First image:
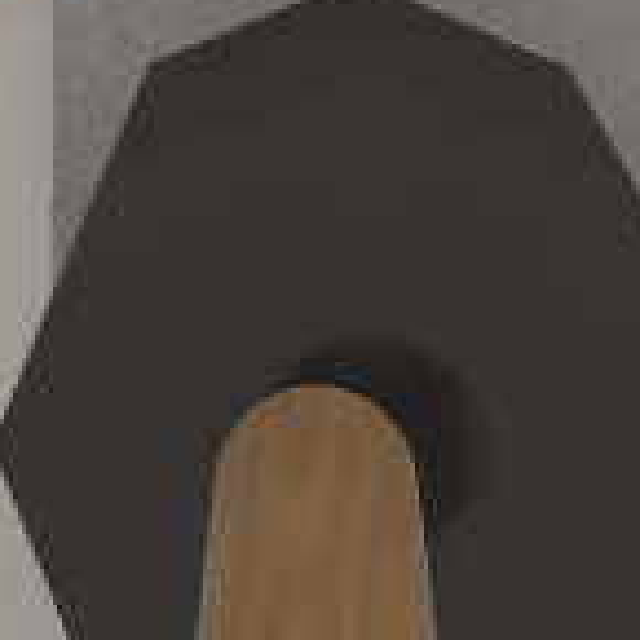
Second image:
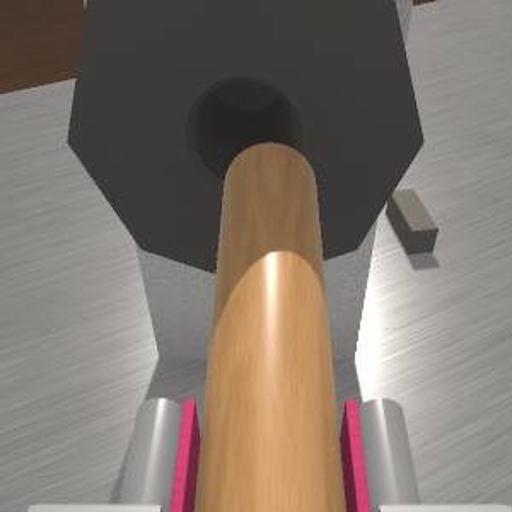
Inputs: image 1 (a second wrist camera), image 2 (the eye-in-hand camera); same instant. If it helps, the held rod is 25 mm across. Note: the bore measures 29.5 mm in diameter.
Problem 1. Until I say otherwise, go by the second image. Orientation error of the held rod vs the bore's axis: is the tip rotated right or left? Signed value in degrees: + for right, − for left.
0
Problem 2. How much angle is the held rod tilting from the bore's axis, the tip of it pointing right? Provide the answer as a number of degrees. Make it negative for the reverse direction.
0
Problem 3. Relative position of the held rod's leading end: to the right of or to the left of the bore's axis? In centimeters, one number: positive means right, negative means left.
0.8
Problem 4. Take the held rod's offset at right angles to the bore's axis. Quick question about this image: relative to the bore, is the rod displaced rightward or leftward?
It's displaced rightward.
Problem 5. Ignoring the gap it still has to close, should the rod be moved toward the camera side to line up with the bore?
Yes
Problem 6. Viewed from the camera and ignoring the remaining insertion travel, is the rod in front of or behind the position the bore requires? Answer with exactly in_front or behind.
behind
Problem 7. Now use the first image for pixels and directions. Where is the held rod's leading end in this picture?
[316, 487]
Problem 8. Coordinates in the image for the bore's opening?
[371, 457]
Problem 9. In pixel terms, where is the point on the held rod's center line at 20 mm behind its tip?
[316, 590]
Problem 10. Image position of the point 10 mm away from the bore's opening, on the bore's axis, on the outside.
[373, 500]
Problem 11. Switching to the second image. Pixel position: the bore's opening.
[244, 139]
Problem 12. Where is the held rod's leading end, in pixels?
[270, 188]
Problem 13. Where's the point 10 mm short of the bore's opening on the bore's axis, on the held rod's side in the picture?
[243, 157]
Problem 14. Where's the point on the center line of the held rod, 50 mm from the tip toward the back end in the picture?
[270, 310]
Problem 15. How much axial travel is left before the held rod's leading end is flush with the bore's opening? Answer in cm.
1.7 cm
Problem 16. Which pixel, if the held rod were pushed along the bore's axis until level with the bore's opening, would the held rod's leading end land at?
[270, 157]
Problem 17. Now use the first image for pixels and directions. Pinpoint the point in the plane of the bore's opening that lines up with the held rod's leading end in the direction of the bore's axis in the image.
[316, 417]
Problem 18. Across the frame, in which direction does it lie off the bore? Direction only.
left
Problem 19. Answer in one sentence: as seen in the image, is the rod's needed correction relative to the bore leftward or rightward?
Its needed correction is rightward.
